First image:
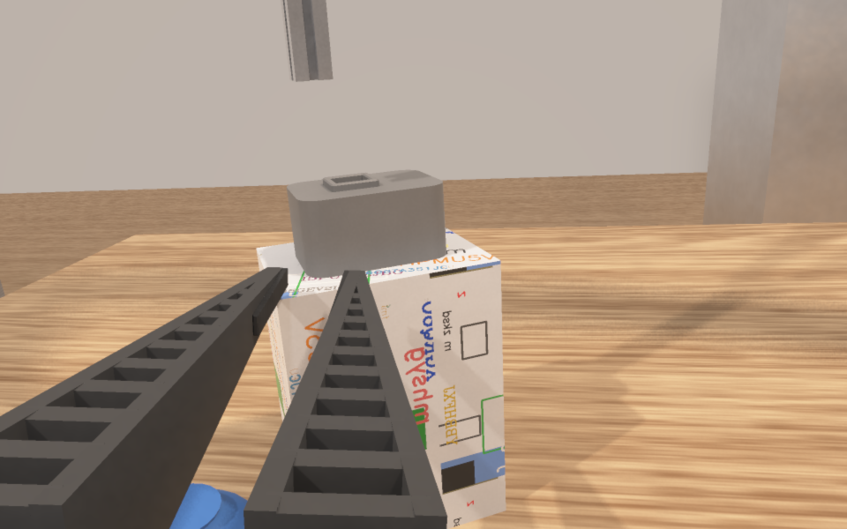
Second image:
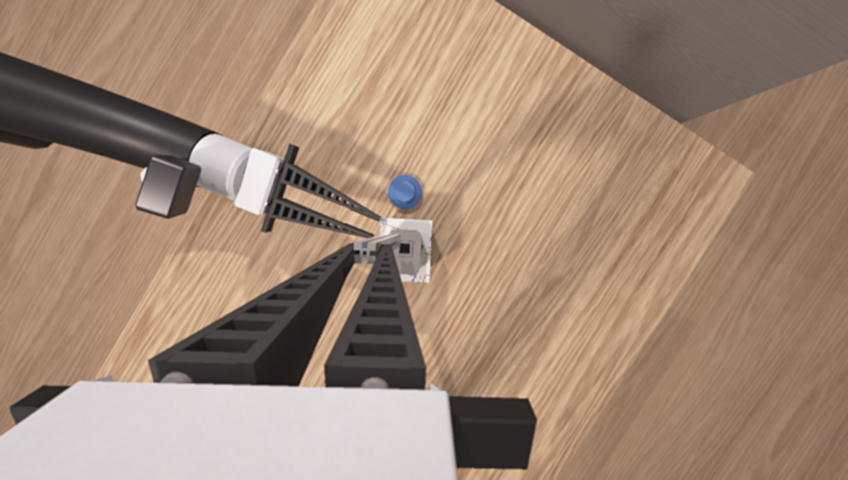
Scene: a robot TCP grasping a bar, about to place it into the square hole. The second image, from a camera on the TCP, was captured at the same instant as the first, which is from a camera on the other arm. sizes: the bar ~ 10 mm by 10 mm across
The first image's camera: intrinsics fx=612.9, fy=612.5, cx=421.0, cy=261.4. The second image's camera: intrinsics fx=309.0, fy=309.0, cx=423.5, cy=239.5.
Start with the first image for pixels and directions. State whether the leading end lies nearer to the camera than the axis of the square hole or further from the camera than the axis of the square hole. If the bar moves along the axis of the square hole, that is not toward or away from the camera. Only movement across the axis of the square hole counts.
Nearer
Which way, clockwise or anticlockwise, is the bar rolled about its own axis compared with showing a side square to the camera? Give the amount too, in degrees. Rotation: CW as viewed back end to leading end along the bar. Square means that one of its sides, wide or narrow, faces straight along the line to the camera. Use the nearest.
Anticlockwise, 11 deg
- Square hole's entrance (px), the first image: [350, 178]
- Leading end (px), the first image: [311, 79]
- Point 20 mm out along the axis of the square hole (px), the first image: [343, 110]
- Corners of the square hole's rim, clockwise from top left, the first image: [329, 177], [362, 173], [371, 178], [337, 183]
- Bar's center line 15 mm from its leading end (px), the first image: [305, 20]
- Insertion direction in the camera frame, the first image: [0.06, 0.95, 0.31]
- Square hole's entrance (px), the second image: [404, 248]
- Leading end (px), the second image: [395, 239]
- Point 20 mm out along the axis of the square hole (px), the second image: [403, 250]
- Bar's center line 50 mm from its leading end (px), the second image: [387, 242]
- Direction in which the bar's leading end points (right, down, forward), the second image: [0.02, -0.05, 1.00]
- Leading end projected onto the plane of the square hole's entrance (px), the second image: [397, 238]
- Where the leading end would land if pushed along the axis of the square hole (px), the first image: [323, 186]
